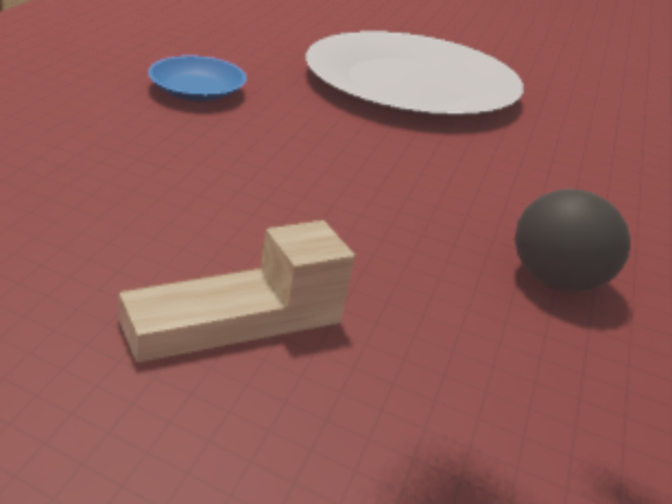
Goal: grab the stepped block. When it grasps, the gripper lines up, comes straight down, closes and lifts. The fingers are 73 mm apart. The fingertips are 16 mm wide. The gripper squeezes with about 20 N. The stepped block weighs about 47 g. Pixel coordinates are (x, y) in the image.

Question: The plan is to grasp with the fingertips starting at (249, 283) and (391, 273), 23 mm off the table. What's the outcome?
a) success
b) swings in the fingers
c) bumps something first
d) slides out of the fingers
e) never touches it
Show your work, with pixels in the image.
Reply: Way in: clear.
The fingers overlap it by 18 mm from their tips.
Width at the pads: 33 mm
Once gripped, the pads press on it head-on.
Weight: about 47 g
Center of mass: (254, 294), 27 mm horizontally from the middle of where it's gripped
The pads can hold that.
Answer: a
